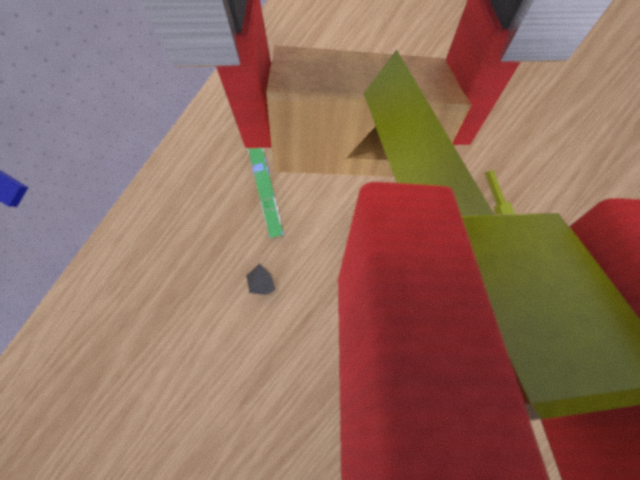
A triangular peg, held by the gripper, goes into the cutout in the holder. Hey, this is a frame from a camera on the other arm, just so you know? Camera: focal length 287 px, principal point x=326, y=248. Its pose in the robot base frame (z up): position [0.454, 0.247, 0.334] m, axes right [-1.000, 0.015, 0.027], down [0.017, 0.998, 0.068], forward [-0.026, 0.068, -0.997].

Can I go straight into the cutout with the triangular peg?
Not yet. Tilt the triangular peg's rear end 5° to the left, pivoting on its tip. Shift the triangular peg 7.4 mm to the left and 17.2 mm away from the viewer. Then slide it straight in.
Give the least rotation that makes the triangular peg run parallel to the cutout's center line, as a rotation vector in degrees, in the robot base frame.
[0, 3, -4]
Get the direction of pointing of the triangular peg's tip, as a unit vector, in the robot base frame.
[0.09, -0.78, -0.61]
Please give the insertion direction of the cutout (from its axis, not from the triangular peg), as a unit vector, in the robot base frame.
[0.00, -0.79, -0.62]
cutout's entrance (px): x=370, y=149
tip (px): x=388, y=80
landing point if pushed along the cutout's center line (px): x=387, y=73
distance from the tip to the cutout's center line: 18.7 mm
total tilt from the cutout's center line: 5°
